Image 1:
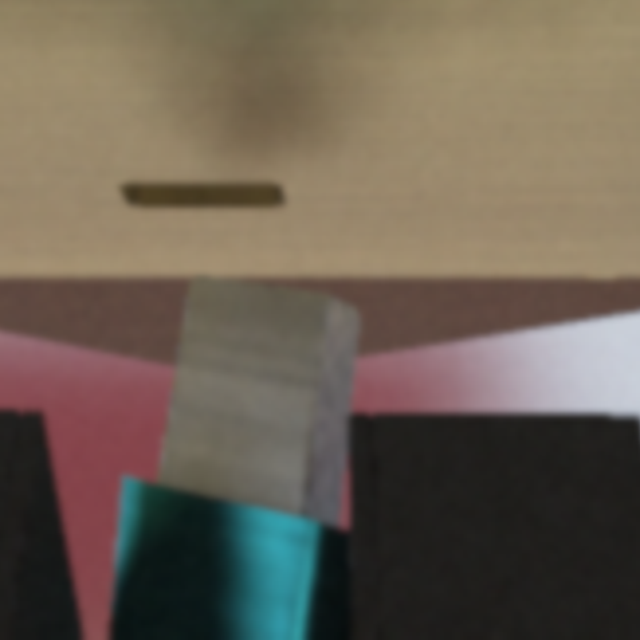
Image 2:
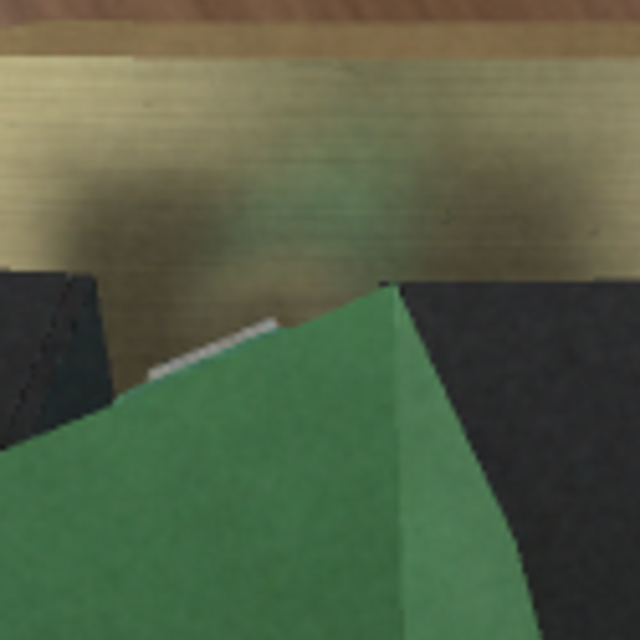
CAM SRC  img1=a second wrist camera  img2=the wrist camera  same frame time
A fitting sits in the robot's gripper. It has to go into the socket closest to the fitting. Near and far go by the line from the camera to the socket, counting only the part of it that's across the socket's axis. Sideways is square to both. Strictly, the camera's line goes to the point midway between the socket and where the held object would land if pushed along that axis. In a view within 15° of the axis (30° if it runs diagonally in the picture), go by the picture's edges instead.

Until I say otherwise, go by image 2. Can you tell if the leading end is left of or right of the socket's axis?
left
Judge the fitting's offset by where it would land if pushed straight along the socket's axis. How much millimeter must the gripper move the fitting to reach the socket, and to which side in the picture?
4 mm to the right
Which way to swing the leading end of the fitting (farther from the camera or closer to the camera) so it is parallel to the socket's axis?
closer
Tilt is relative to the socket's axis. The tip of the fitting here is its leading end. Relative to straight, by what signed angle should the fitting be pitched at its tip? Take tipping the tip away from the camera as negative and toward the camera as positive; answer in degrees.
+8°
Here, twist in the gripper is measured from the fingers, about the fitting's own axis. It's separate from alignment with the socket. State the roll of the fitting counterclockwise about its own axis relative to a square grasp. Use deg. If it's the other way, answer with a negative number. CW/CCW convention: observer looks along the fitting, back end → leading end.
24
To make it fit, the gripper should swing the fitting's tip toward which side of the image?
Right
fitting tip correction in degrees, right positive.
7
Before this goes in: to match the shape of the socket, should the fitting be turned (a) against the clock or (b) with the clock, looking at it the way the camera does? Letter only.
b
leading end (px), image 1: (275, 291)
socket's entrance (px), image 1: (203, 195)
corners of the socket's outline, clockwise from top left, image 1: (116, 182), (282, 182), (286, 207), (127, 207)
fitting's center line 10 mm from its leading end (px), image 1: (240, 550)
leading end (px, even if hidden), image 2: (225, 377)
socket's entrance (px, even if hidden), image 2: (301, 374)
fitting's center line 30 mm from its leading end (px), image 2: (223, 570)
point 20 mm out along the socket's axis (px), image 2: (253, 504)
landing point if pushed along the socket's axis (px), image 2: (235, 356)
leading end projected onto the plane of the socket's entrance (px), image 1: (276, 200)
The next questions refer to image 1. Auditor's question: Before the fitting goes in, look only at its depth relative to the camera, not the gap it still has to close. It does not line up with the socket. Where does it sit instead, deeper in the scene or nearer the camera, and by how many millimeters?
Deeper in the scene, 1 mm
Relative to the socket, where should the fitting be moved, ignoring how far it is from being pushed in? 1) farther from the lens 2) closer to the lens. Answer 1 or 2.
2
